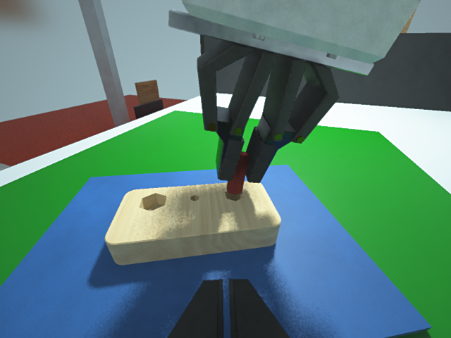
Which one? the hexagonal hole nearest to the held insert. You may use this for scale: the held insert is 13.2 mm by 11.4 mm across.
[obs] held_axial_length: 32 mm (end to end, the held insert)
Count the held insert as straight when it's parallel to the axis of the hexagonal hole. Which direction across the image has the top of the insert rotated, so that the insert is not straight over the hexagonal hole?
Right

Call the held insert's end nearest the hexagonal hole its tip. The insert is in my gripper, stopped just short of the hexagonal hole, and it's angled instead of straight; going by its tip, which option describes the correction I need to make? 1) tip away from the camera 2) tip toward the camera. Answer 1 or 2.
1

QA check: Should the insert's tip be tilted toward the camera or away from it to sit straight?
The tip should be tilted 14° away from the camera.

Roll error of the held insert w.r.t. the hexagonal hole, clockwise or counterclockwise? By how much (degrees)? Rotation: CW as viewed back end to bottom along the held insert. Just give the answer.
0°

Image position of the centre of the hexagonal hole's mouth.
(233, 194)

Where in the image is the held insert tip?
(233, 191)

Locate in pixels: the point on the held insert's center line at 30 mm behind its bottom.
(240, 155)

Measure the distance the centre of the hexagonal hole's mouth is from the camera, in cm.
15.3 cm

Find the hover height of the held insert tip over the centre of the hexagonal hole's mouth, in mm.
3 mm

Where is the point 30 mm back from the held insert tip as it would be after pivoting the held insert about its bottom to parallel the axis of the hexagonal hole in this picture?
(235, 158)

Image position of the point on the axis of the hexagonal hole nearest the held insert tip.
(234, 191)
